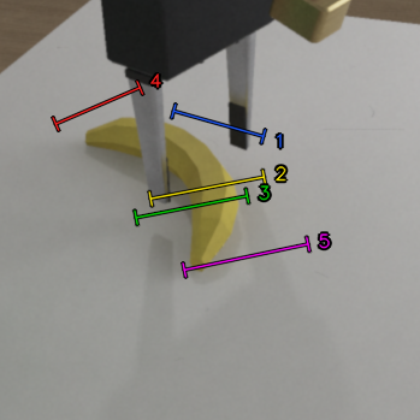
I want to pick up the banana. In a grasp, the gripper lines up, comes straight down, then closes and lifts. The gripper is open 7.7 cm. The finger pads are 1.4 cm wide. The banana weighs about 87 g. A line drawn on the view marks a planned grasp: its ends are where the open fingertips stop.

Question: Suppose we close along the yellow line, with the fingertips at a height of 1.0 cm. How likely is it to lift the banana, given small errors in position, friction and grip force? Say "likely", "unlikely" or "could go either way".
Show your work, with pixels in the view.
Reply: Open fingertips: (150, 198) and (263, 177)
Way in: clear.
The fingers overlap it by 1.7 cm from their tips.
Width at the pads: 3.1 cm
Once gripped, the pads press on it head-on.
Weight: about 87 g
Center of mass: (182, 170), 2.6 cm horizontally from the middle of where it's gripped
The pads can hold that.
Answer: likely
